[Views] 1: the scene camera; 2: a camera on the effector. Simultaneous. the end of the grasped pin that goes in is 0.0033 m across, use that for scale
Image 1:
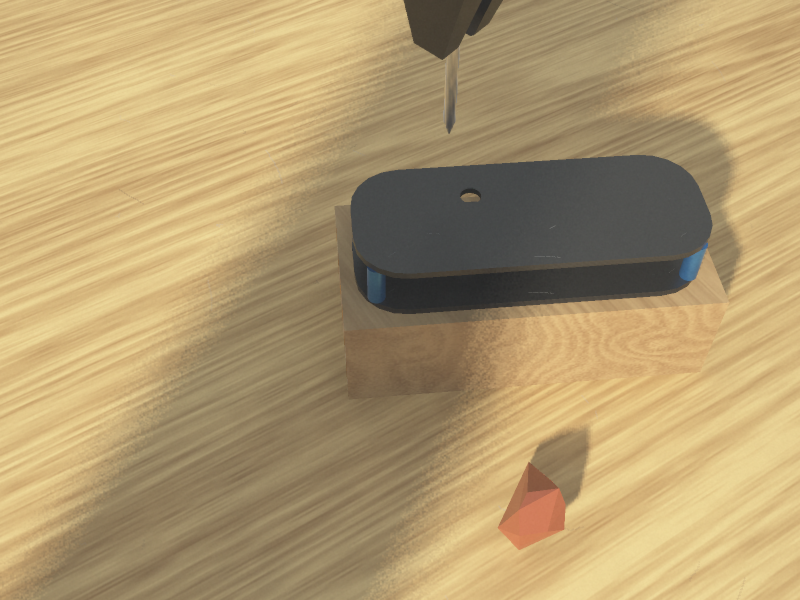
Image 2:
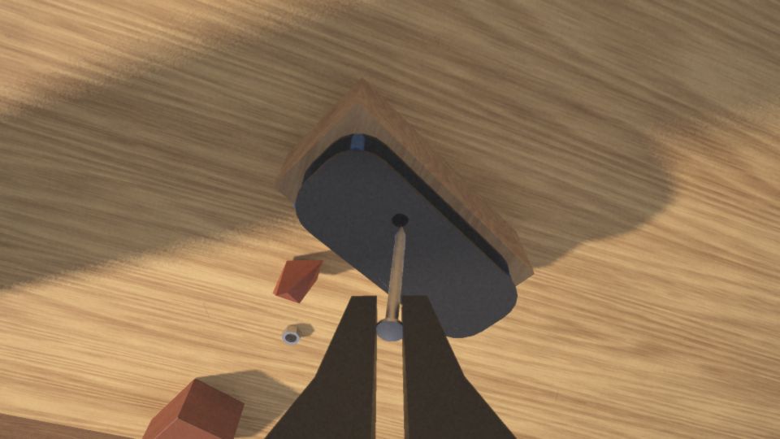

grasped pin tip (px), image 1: [448, 133]
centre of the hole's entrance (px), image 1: [470, 195]
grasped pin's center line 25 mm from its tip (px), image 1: [452, 63]
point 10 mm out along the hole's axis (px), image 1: [473, 168]
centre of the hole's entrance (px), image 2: [400, 220]
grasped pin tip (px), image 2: [401, 227]
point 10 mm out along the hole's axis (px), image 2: [400, 236]
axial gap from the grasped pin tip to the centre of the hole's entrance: 18.0 mm
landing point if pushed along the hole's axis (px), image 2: [400, 199]
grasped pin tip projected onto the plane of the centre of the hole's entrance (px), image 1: [446, 181]

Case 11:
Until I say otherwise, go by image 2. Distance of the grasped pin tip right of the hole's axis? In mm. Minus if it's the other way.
0.5

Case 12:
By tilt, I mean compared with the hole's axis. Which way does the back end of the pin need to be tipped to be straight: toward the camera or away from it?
The back end needs to be tipped toward the camera.

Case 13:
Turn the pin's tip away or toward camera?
away

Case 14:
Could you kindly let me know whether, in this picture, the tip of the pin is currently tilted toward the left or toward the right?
The tip is tilted toward the right.

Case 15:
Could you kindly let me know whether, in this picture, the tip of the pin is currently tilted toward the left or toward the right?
The tip is tilted toward the right.

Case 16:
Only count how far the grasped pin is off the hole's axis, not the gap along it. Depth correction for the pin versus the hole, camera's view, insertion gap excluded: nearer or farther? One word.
farther

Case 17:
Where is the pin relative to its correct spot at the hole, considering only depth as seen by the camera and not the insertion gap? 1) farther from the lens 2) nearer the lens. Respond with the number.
2
